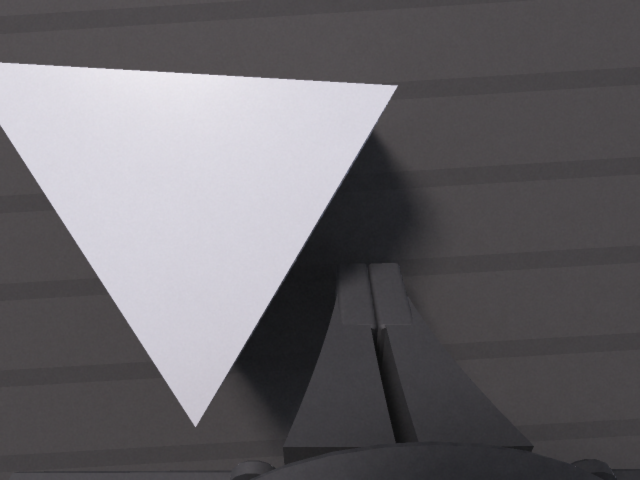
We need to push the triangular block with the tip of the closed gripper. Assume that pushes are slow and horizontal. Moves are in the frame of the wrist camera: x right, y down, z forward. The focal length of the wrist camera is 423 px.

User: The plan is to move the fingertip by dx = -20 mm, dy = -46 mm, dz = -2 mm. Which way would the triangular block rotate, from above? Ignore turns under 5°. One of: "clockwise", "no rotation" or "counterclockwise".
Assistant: counterclockwise

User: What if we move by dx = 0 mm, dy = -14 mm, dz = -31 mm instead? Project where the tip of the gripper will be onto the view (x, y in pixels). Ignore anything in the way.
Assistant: [386, 230]

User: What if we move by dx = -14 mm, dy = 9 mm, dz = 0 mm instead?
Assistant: [304, 337]

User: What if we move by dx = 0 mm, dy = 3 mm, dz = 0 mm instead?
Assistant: [366, 310]
